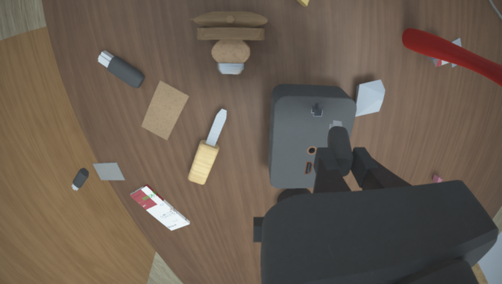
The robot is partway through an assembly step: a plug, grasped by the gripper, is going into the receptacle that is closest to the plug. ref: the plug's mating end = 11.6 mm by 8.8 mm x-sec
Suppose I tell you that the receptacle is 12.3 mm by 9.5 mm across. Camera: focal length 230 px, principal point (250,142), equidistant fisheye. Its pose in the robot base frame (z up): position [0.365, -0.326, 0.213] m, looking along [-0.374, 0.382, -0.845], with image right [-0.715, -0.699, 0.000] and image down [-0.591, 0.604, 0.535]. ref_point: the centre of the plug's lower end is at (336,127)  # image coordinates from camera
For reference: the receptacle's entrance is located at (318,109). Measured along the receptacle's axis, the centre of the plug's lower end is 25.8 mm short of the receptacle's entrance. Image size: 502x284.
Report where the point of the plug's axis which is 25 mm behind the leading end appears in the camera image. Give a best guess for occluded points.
(338,142)

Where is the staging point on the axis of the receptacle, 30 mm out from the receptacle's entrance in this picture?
(328,125)

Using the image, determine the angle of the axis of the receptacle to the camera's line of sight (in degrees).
29.0

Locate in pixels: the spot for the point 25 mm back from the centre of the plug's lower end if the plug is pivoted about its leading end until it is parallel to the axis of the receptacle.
(346,144)

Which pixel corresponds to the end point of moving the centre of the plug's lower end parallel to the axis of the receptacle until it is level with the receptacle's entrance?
(327,113)

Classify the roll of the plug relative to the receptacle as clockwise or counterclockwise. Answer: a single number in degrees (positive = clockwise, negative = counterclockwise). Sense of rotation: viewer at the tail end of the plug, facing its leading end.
0.0

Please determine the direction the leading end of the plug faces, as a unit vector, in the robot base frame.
[-0.20, -0.16, -0.97]

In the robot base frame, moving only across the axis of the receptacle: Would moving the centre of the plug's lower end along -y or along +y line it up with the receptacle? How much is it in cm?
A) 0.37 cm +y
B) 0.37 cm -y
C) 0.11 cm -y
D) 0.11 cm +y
A

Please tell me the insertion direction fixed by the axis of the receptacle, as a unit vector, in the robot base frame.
[0.00, 0.00, -1.00]

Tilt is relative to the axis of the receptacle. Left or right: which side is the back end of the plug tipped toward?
Left

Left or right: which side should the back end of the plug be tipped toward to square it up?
Right

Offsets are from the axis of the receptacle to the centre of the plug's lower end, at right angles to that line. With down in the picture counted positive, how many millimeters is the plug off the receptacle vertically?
3.3 mm

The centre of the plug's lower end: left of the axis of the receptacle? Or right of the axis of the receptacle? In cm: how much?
0.88 cm right

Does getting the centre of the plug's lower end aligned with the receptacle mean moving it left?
yes

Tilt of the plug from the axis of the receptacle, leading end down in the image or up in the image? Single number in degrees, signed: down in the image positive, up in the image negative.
1.3
